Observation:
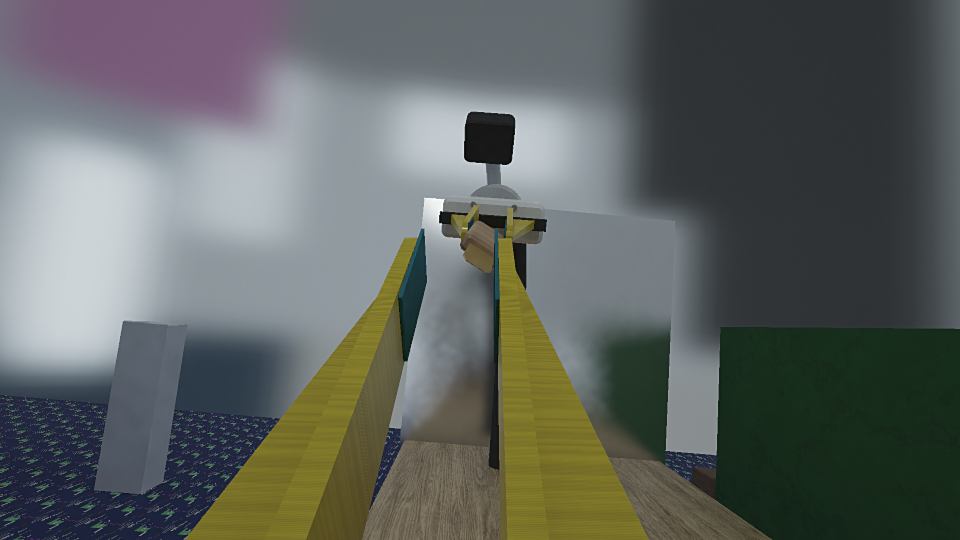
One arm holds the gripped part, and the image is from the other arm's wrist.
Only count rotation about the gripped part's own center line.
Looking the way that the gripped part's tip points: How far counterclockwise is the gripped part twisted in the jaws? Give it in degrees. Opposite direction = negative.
28.2
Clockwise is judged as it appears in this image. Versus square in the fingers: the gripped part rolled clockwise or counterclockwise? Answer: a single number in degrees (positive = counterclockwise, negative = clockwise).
-28.2
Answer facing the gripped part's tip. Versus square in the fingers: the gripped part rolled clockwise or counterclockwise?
Clockwise
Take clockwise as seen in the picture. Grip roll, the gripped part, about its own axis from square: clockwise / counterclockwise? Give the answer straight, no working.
Clockwise
